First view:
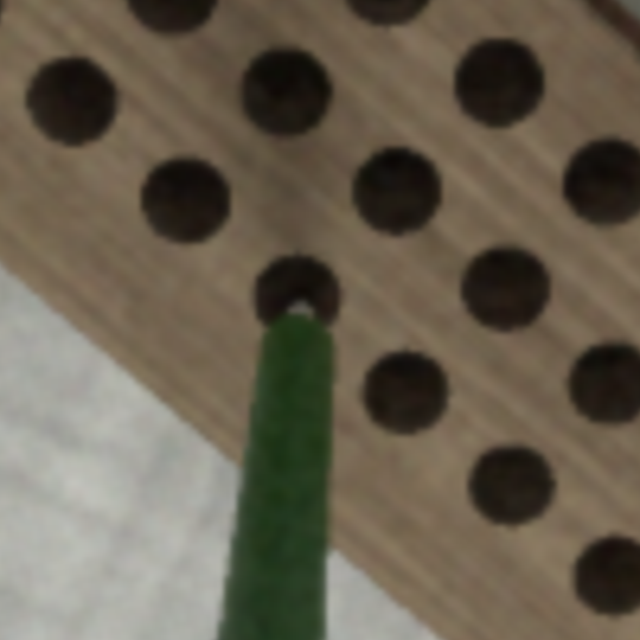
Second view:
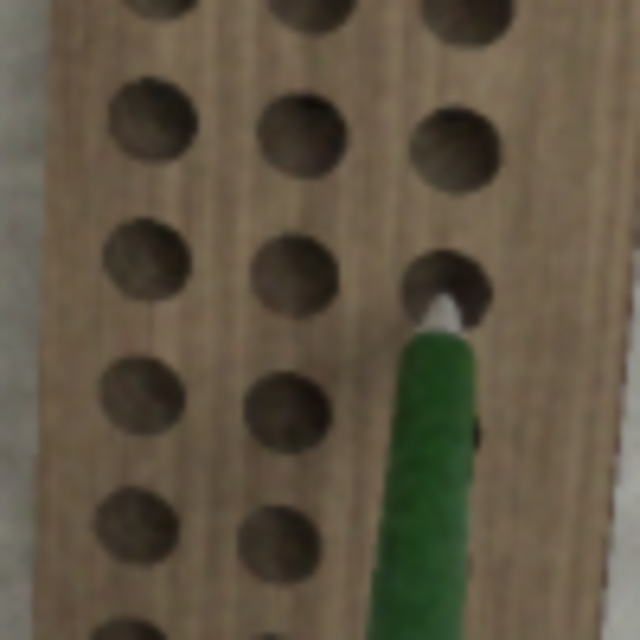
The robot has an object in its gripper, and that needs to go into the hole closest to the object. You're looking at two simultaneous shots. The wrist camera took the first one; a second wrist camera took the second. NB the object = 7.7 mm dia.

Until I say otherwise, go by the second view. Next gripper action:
It's lined up and straight, so guide it straight in.
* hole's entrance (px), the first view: (296, 297)
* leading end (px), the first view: (302, 301)
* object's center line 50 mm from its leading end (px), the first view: (287, 455)
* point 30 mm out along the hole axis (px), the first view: (288, 381)
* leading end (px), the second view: (445, 287)
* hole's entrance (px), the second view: (445, 292)
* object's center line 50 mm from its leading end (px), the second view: (423, 535)
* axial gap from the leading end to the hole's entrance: 0.2 mm
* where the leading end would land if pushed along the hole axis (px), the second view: (445, 286)
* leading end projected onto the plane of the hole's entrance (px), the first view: (302, 301)
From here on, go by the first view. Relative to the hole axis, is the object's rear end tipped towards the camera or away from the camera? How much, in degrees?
0.0 degrees
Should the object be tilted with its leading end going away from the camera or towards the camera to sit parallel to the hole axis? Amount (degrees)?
0.0 degrees
